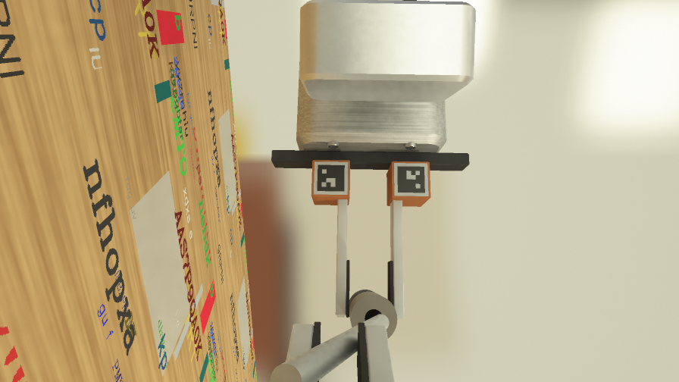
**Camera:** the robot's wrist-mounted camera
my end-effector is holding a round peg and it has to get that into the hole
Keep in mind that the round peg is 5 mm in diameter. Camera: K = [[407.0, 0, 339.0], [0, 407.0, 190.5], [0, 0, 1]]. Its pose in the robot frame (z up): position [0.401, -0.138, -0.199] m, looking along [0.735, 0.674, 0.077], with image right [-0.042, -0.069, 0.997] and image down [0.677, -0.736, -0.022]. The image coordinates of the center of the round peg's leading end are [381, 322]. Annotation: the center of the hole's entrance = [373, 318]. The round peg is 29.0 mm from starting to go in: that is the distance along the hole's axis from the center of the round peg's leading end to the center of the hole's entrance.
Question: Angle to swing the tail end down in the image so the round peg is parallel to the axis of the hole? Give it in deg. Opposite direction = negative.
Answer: 0
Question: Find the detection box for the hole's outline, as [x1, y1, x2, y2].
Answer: [364, 309, 383, 328]
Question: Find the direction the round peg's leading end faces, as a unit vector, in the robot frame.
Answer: [0.80, 0.48, 0.35]
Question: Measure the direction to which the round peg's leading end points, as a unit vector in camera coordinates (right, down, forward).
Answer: [0.28, 0.19, 0.94]
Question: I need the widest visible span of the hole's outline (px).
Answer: 19 px
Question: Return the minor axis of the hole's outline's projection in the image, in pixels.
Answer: 18 px
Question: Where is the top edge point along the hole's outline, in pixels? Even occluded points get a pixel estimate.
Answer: [373, 309]
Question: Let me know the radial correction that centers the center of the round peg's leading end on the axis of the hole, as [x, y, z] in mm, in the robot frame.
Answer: [1.0, -1.6, 0.0]
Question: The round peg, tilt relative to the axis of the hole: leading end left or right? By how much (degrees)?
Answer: right, 16°
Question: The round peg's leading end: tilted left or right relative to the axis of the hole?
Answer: right
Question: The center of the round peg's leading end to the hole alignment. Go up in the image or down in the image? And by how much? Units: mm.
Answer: down, 1.9 mm
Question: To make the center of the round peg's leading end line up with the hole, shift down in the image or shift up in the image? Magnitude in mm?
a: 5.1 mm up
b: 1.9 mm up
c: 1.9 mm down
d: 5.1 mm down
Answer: c
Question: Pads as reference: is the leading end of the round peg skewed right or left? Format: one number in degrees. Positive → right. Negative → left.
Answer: 16
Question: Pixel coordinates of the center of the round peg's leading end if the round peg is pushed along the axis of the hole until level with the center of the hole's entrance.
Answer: [373, 313]
